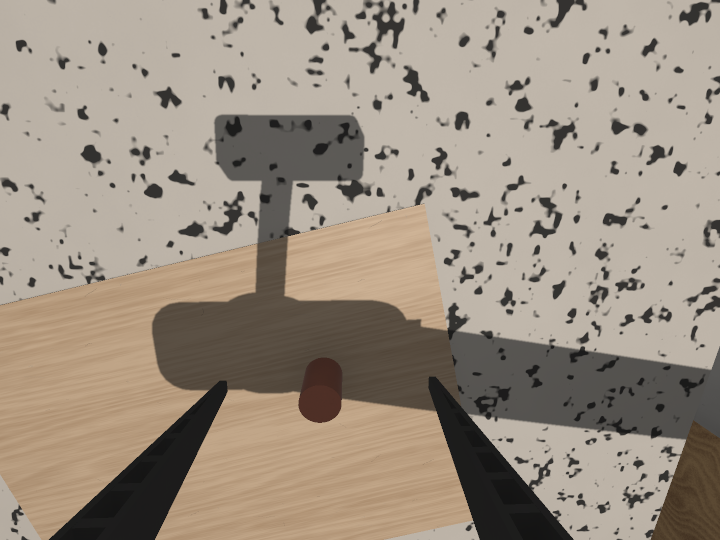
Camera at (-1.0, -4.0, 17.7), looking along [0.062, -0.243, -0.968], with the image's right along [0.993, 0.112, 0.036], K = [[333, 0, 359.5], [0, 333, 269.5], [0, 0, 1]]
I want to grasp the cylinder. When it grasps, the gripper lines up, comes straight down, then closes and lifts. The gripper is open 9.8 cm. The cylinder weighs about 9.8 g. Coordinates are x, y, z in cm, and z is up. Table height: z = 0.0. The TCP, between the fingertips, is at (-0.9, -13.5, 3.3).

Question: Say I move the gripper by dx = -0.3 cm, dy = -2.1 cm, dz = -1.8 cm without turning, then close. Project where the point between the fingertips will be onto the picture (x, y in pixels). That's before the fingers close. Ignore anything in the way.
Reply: (321, 397)

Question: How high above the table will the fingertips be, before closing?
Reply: 1.5 cm

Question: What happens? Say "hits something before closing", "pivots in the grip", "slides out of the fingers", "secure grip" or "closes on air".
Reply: secure grip

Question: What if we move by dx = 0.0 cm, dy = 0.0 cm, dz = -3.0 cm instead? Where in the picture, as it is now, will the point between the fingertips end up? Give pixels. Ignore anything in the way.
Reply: (331, 353)

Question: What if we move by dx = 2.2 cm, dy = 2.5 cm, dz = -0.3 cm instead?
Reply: (380, 338)

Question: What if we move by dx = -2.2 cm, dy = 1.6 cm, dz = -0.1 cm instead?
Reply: (286, 350)
